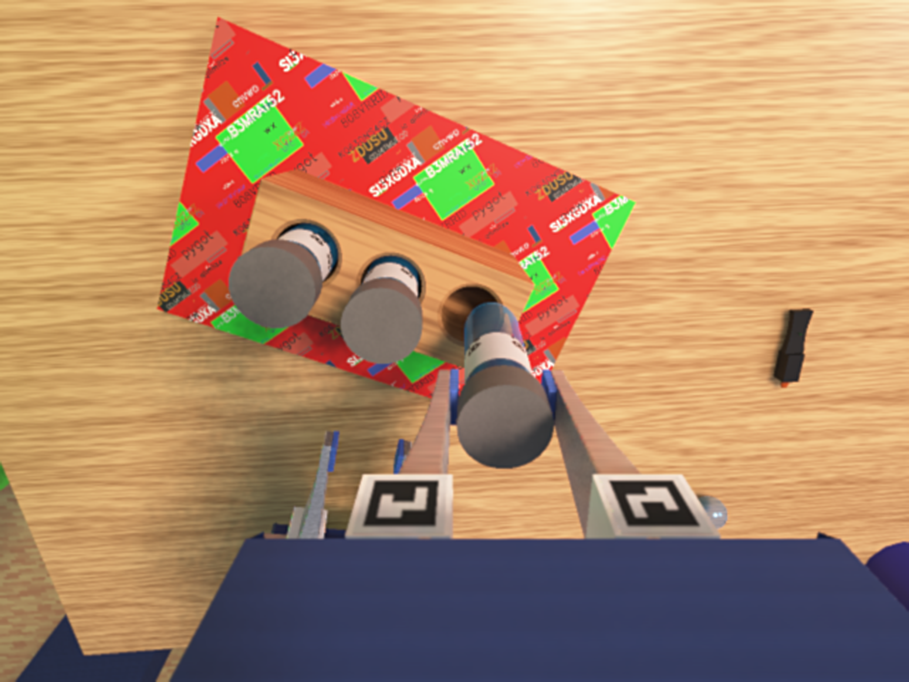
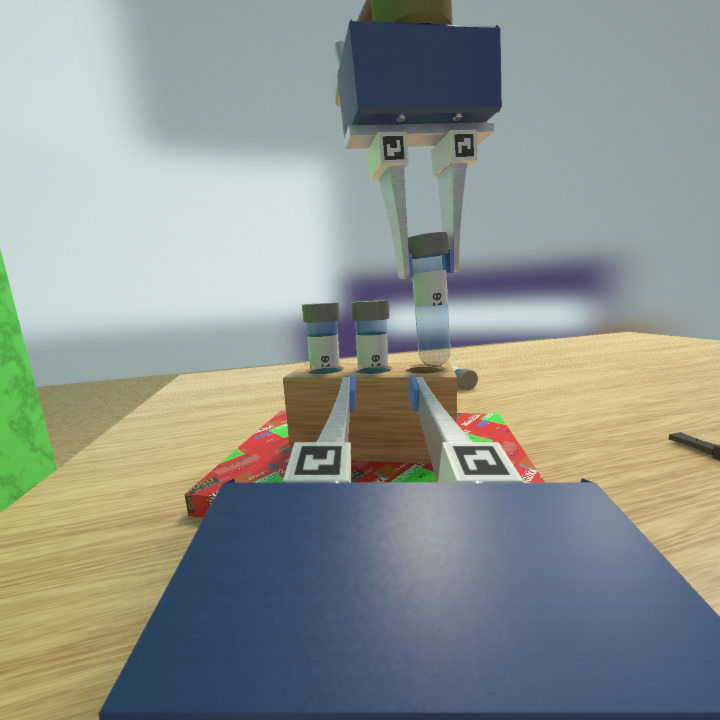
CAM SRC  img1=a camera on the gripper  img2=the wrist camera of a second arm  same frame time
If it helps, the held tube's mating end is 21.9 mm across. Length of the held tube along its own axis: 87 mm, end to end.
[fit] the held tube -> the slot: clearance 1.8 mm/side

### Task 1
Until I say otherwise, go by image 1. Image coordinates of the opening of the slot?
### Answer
(471, 316)
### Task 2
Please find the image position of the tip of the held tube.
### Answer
(490, 320)
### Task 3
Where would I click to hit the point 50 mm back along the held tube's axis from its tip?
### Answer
(497, 370)
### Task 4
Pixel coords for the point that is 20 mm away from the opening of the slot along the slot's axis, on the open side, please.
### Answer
(475, 332)
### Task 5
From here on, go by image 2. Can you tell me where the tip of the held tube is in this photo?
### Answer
(435, 366)
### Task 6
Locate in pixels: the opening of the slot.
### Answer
(423, 368)
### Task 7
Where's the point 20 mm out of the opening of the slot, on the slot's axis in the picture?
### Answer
(423, 340)
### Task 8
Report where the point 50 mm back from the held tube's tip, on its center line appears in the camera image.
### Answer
(430, 293)
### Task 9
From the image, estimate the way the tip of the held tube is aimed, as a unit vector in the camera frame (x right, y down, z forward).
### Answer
[0.11, 0.97, 0.21]
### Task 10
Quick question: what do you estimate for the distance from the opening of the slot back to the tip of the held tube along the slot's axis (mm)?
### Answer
1.2 mm
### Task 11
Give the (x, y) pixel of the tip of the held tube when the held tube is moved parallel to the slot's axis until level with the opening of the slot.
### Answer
(435, 367)
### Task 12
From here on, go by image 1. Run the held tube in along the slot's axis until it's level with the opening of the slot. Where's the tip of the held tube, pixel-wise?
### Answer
(490, 319)
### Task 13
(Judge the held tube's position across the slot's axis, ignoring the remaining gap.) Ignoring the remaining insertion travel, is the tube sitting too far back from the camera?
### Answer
Yes.
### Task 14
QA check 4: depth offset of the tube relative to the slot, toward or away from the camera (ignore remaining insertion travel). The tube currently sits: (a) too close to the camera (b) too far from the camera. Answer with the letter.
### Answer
b
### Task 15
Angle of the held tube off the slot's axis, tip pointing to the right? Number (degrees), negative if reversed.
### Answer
+4
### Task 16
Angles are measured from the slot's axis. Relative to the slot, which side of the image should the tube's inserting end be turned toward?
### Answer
Left
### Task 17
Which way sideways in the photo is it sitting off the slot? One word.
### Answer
right
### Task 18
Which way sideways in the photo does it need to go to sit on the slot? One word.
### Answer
left
